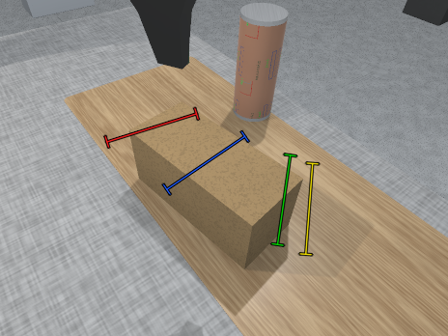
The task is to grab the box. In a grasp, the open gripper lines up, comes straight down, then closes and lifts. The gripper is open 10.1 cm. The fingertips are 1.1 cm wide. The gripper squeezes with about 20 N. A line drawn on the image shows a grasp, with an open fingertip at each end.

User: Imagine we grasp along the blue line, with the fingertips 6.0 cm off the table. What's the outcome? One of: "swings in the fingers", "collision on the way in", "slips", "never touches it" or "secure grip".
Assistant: secure grip
